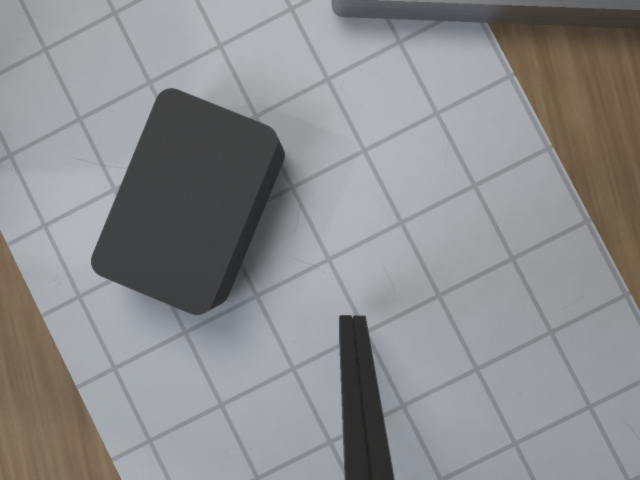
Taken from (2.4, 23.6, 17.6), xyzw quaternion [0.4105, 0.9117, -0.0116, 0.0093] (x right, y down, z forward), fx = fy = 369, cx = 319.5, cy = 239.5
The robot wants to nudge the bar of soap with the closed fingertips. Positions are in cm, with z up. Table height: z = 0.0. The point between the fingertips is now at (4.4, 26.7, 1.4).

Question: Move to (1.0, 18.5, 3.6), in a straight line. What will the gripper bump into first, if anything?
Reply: Nothing
